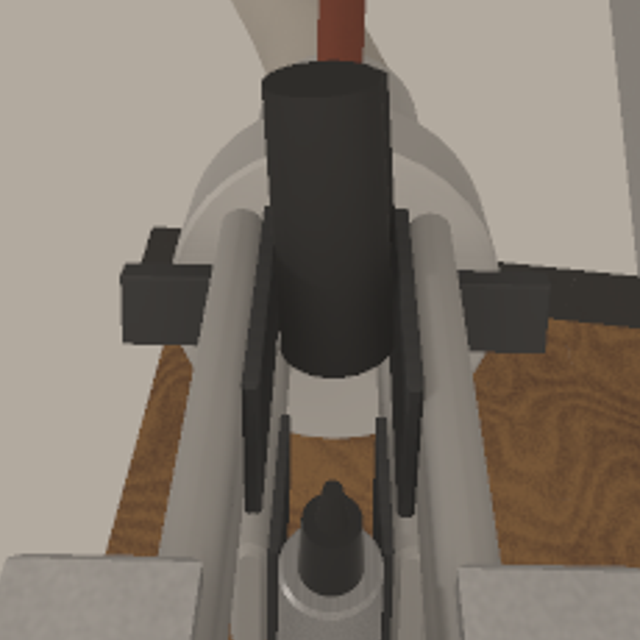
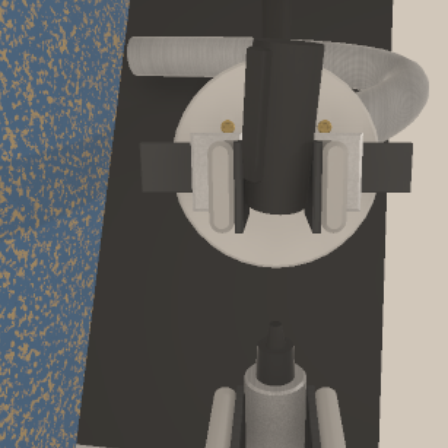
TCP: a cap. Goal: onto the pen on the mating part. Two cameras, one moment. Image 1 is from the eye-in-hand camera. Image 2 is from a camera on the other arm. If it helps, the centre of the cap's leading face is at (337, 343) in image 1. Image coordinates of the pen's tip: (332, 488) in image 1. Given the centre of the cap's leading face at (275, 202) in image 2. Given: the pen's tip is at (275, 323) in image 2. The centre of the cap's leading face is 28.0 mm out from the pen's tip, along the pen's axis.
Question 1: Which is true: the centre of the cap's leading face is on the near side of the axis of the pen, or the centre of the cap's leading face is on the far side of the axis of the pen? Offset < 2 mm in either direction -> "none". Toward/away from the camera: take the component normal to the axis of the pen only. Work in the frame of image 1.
near side
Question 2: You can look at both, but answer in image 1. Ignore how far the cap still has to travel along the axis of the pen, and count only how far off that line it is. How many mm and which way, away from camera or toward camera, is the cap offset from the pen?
4.4 mm toward the camera.
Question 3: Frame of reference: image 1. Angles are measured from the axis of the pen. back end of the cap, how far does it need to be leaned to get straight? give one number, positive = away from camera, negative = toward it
-8°
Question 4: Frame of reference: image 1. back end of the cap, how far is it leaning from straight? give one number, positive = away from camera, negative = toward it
+8°
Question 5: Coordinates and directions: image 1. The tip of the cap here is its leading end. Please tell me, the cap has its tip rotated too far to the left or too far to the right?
Too far to the right.
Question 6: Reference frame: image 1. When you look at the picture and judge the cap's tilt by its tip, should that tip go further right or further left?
The tip should go further left.
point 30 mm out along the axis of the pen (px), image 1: (337, 305)
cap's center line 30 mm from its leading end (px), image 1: (323, 110)
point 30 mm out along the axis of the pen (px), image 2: (275, 198)
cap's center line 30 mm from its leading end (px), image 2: (287, 62)
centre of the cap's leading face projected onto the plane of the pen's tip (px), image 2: (275, 315)
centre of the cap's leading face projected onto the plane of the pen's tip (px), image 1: (333, 518)
